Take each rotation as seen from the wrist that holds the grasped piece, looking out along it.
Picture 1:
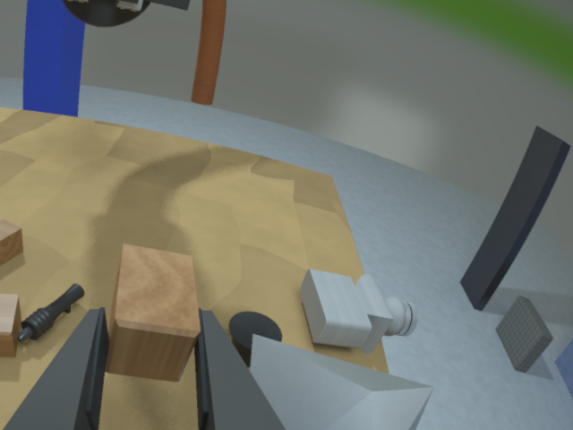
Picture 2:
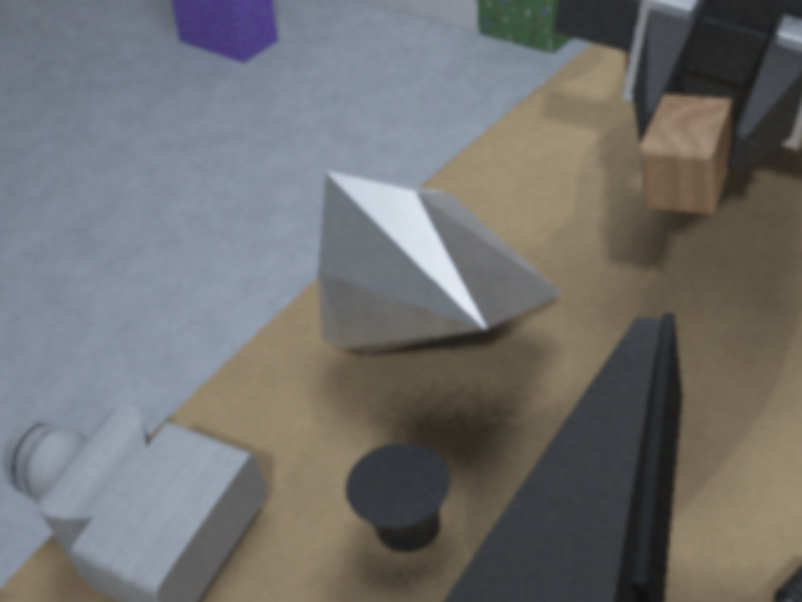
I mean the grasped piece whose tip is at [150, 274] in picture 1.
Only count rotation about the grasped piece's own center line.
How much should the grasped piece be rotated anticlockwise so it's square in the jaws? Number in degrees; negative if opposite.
12.5
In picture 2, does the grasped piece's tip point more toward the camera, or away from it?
toward
